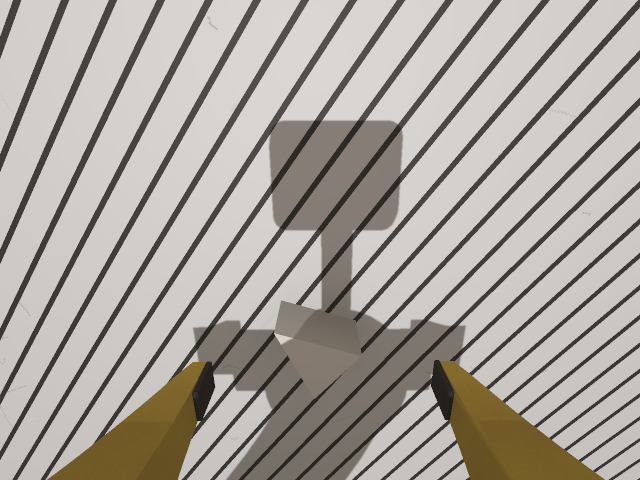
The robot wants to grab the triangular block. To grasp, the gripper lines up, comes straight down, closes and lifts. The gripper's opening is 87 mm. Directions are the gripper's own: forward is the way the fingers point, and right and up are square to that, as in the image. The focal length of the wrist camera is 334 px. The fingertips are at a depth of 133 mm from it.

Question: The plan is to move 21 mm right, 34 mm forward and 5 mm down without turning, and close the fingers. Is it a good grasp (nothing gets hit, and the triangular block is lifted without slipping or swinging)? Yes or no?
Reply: Yes

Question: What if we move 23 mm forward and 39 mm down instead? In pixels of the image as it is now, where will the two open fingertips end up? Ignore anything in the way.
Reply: [236, 403] and [409, 402]

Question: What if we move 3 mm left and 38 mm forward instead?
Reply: [231, 320] and [403, 319]

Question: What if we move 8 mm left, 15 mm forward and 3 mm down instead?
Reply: [206, 356] and [402, 355]
